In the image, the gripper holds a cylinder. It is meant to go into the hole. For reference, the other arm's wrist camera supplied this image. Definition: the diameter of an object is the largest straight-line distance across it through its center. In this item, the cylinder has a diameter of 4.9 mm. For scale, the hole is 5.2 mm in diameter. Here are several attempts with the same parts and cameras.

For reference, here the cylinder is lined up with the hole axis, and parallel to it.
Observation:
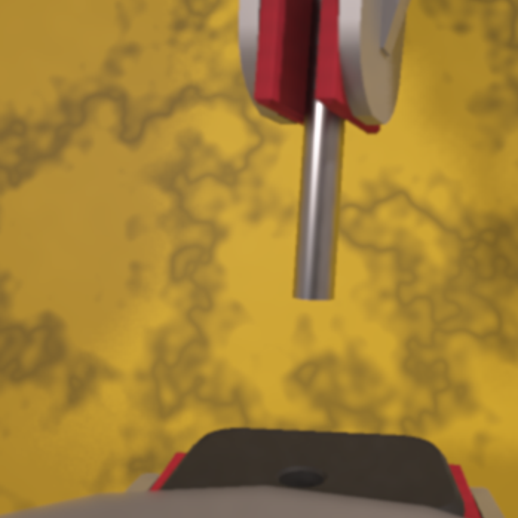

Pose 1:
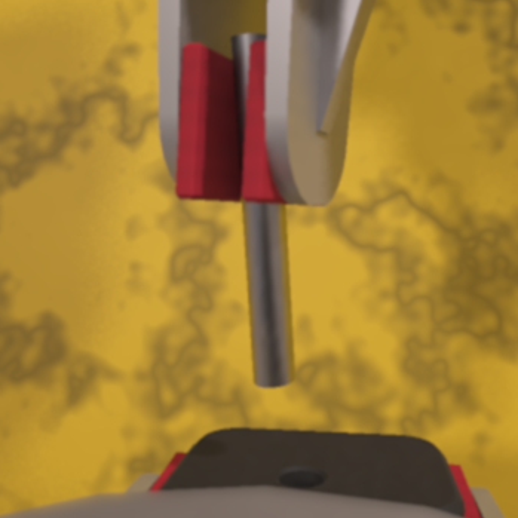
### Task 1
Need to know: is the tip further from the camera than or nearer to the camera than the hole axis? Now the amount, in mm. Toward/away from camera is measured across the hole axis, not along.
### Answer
Further, 1.5 mm
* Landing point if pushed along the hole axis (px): (268,470)
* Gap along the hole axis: 10.5 mm

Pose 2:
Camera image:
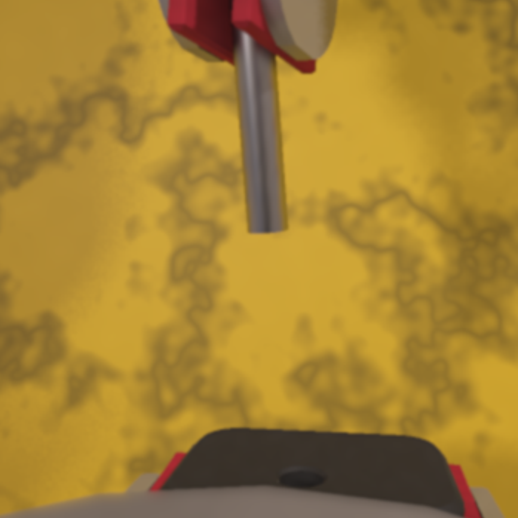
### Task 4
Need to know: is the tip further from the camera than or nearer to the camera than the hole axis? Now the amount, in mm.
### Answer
Further, 2.8 mm
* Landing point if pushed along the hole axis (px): (251,466)
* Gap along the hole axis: 27.8 mm

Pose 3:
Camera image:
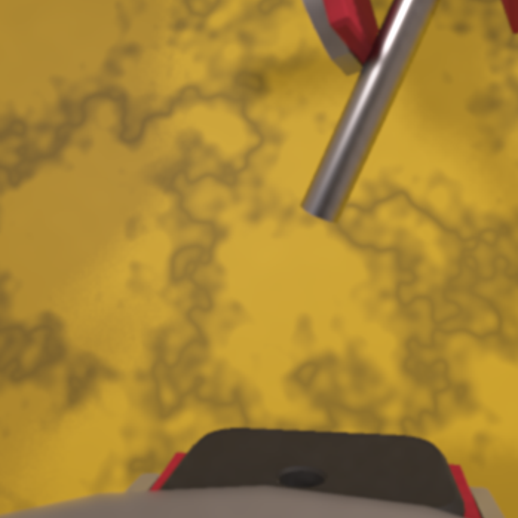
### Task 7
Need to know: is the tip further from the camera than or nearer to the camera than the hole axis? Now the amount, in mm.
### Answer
0.0 mm
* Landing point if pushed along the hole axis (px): (302,476)
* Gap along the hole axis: 30.1 mm

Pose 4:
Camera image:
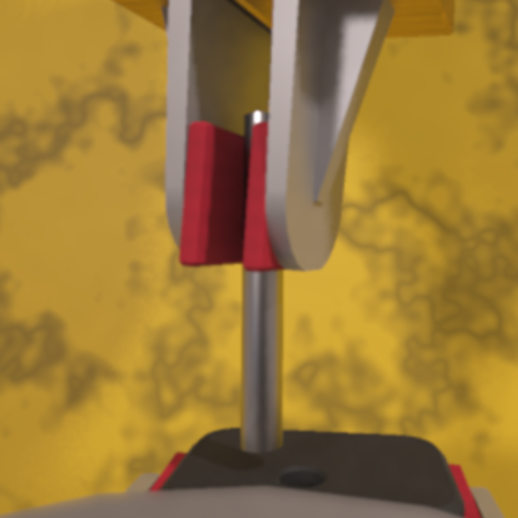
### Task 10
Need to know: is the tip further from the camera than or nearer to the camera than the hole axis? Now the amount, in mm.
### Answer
Further, 2.2 mm
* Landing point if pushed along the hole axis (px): (259,468)
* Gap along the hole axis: 2.7 mm
